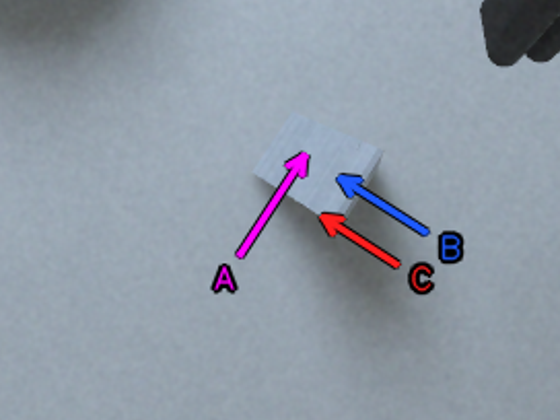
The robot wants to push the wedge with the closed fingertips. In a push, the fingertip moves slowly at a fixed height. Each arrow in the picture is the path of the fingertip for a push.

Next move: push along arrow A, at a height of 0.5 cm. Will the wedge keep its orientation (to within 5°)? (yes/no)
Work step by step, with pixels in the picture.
The push goes from [240, 254] to [304, 156].
In the picture, it goes mostly up.
The center of mass is at [327, 173].
The push's line passes left of the center of mass.
Pushing up, left of the center of mass, turns it clockwise.
Answer: no
